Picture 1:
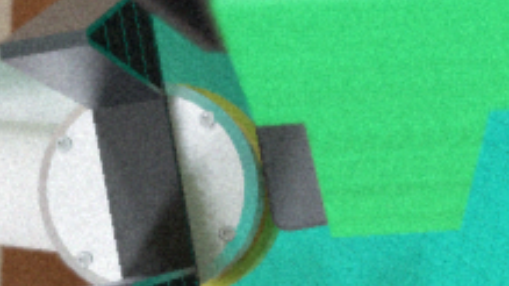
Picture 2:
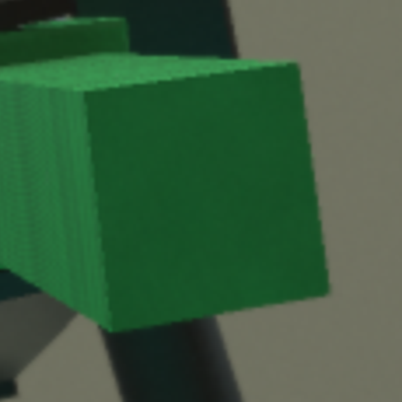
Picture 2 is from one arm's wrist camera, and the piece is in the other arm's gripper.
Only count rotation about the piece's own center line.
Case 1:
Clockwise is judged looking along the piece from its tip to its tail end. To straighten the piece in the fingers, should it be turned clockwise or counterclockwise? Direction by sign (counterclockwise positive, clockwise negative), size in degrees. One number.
4

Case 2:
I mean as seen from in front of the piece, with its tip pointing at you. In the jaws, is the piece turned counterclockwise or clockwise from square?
clockwise

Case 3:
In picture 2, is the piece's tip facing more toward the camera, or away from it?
toward
